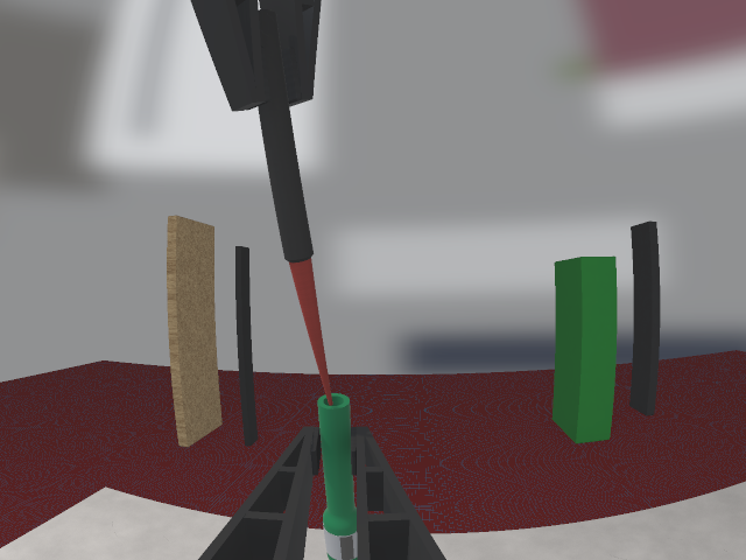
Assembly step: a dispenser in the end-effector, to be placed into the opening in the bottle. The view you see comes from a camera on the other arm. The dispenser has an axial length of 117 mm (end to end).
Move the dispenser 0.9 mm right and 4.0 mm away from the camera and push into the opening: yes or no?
No. Swing the dispenser's rear end 7.8 degrees right and 3.9 degrees away from the camera, pivoting on its tip. Then make that move, and push it straight in.
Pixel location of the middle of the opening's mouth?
(333, 400)
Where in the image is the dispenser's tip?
(330, 404)
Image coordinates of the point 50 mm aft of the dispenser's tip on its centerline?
(298, 251)
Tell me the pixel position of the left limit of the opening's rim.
(323, 401)
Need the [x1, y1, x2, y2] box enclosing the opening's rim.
[323, 395, 344, 406]
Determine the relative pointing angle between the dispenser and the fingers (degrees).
0.0 degrees
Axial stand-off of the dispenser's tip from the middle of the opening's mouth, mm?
1.1 mm
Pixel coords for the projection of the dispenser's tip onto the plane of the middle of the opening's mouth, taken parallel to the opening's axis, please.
(331, 407)
